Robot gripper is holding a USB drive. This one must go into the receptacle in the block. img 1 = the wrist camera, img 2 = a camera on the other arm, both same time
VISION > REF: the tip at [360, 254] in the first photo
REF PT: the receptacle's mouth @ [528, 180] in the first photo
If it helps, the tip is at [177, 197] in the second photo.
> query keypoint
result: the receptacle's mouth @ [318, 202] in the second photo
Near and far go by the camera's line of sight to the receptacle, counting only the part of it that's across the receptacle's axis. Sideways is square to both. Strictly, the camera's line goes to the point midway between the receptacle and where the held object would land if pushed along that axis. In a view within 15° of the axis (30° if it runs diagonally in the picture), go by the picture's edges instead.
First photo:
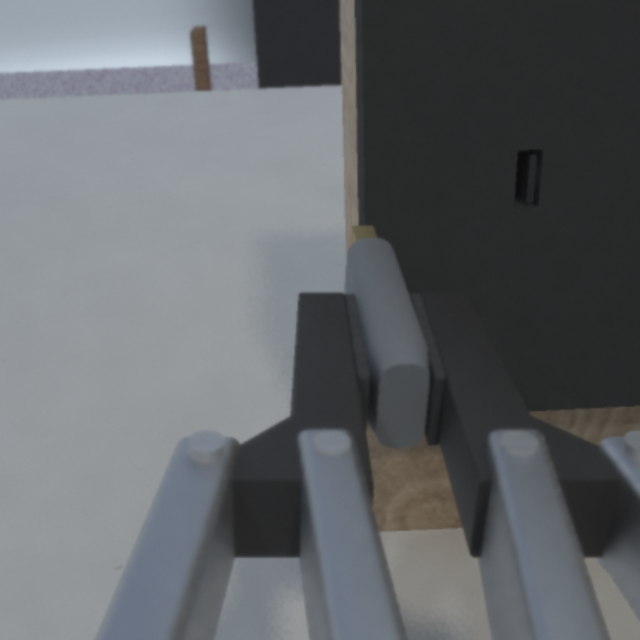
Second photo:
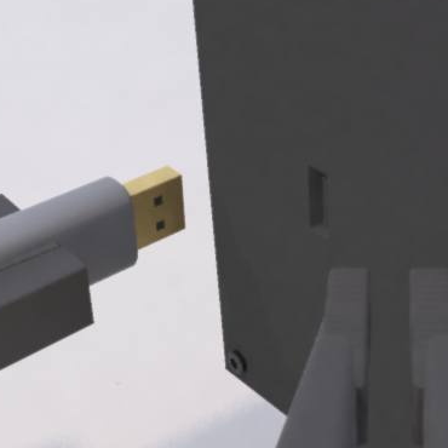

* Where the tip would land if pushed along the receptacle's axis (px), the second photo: [205, 185]

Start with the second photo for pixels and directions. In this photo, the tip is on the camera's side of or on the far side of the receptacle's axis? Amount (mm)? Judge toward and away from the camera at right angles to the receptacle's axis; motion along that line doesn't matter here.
33 mm to the far side

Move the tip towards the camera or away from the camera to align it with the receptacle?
Towards
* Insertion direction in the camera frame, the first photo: [-0.01, -0.48, 0.88]
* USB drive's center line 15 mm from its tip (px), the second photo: [108, 226]
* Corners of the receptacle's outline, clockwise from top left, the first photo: [517, 150], [543, 149], [538, 209], [513, 210]
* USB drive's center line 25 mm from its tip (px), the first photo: [377, 314]

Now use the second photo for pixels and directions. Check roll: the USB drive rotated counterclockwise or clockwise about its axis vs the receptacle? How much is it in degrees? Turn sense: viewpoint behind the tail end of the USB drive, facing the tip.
4 degrees clockwise

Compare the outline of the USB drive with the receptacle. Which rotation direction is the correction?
Counterclockwise
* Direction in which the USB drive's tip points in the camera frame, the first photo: [-0.04, -0.48, 0.88]
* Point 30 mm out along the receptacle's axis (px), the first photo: [572, 242]

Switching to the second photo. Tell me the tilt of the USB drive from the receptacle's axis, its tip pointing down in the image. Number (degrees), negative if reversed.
-1
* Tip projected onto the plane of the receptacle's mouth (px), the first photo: [358, 241]

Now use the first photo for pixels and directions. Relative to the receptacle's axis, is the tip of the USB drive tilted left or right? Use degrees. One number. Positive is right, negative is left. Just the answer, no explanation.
-1
